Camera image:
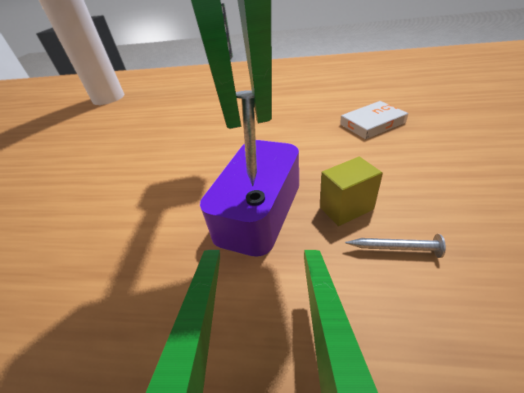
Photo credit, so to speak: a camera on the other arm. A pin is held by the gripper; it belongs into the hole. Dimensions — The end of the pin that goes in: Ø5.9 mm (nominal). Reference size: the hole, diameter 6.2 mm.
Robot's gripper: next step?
Swing the pin's back end 5 degrees left and 10 degrees to the near side, pivoting on its leading end. Move the pin 3.6 mm to the near side. Then slide it straight in.
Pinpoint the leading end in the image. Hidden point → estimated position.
(252, 185)
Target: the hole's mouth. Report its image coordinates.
(255, 196)
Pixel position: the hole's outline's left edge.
(249, 197)
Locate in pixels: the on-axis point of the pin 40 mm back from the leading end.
(248, 114)
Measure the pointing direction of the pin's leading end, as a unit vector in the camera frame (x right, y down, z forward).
[0.03, 0.85, 0.53]
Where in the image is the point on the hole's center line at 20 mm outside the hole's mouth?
(250, 167)
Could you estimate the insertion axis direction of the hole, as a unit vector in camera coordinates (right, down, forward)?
[0.10, 0.74, 0.67]
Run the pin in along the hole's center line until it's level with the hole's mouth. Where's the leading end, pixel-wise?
(253, 192)
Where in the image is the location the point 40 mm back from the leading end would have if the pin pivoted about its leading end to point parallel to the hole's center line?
(242, 120)
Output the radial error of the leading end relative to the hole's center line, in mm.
3.6 mm
